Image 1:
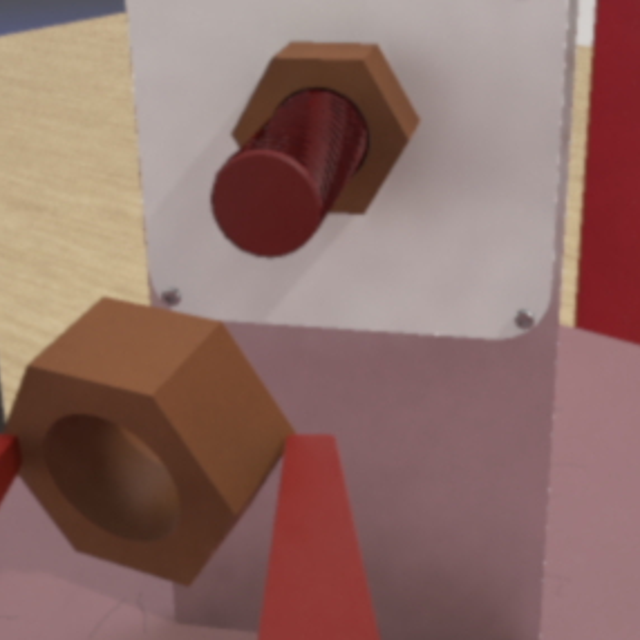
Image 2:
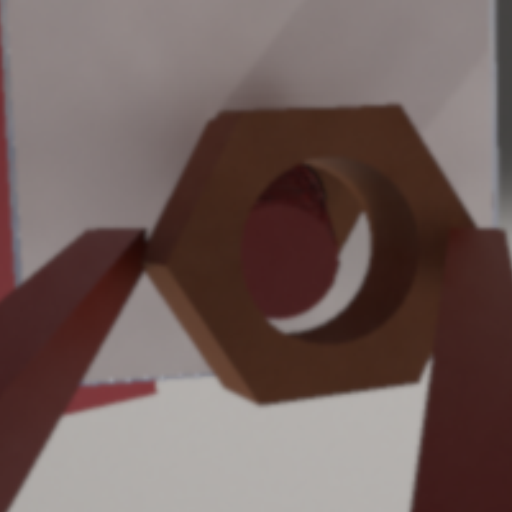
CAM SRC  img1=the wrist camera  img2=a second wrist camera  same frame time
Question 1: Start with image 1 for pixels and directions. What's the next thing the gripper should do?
Swing the held part's back end 14 degrees right and 11 degrees up in the image, pivoting on its leading end. Move the held part 13.4 mm up in the image. Then slide it straight on.
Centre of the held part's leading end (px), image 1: (179, 403)
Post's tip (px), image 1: (264, 206)
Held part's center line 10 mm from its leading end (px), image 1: (140, 446)
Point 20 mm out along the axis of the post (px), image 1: (231, 246)
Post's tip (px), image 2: (277, 262)
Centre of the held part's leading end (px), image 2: (289, 246)
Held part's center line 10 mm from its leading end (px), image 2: (314, 248)
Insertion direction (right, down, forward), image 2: [-0.19, -0.11, 0.98]
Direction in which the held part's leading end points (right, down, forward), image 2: [-0.43, 0.09, 0.90]
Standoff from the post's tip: 46.9 mm
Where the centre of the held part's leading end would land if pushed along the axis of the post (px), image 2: (278, 177)
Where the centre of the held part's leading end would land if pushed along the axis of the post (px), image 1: (263, 279)
